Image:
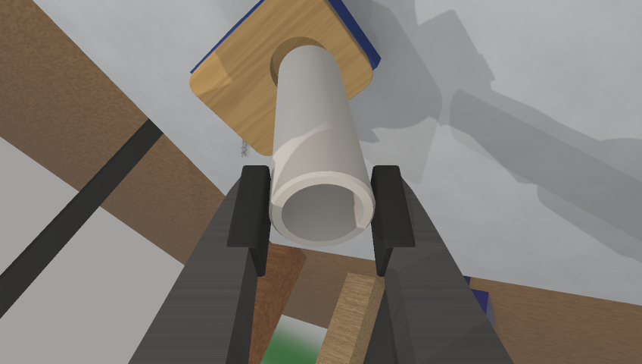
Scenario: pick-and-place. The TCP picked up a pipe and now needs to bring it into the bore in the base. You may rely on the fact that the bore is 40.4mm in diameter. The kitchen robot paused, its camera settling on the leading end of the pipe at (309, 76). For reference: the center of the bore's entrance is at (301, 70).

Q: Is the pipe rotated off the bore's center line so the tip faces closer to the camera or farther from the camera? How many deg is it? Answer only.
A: 3° closer
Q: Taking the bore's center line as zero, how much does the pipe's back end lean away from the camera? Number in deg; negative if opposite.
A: 3
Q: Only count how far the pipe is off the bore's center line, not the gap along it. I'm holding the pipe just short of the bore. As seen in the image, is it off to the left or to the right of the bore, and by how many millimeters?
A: To the right, 5 mm
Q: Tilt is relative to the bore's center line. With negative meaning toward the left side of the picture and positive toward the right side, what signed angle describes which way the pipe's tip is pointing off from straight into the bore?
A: -4°
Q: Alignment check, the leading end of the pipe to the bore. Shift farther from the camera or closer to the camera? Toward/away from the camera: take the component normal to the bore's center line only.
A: farther
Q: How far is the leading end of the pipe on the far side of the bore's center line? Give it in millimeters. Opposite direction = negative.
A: -4
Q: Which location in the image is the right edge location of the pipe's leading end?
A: (339, 79)
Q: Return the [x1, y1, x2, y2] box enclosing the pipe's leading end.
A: [278, 45, 339, 104]
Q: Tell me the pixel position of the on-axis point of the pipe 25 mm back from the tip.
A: (311, 96)
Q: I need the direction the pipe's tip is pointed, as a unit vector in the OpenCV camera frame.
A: [-0.07, -0.65, 0.75]
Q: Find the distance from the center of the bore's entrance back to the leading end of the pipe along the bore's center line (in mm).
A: 21
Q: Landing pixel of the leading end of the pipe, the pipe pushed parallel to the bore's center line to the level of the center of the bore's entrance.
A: (310, 65)
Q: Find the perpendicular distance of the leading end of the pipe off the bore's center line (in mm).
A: 6
